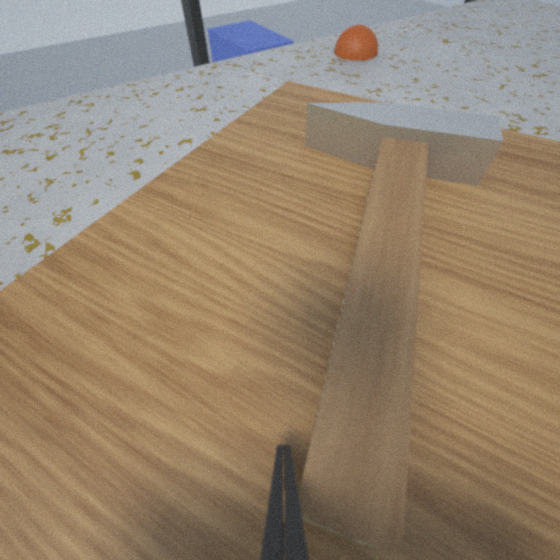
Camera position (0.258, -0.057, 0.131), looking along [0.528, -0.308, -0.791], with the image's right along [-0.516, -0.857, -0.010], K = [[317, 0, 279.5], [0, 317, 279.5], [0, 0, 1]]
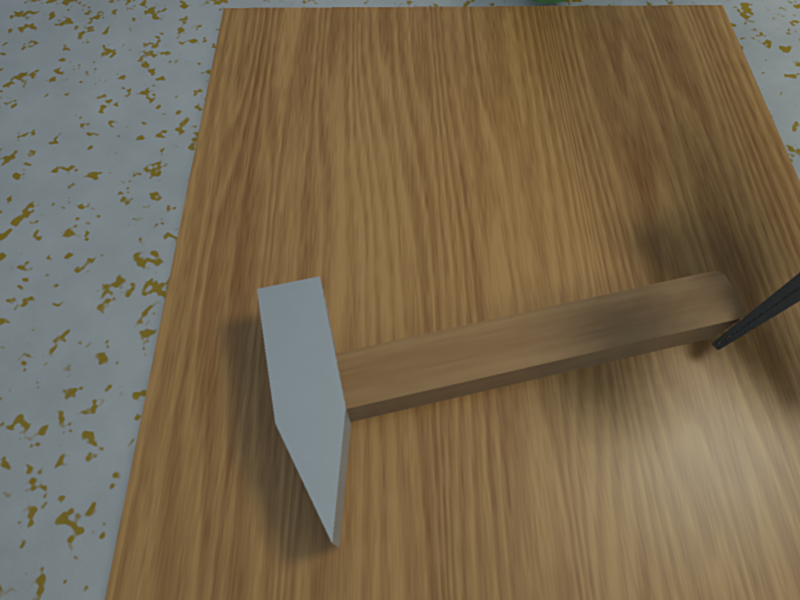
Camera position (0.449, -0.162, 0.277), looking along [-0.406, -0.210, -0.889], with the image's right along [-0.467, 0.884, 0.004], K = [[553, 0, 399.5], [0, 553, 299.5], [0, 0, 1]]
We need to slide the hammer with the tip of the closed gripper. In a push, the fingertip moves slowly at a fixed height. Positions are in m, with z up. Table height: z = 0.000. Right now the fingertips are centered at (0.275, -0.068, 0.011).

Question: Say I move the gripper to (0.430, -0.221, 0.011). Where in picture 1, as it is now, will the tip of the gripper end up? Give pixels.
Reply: (350, 132)

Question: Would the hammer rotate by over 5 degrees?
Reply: Yes.

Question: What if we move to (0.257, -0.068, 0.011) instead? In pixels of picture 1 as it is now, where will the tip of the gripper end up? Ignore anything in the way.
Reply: (313, 505)

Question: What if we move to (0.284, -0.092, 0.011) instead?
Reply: (326, 391)
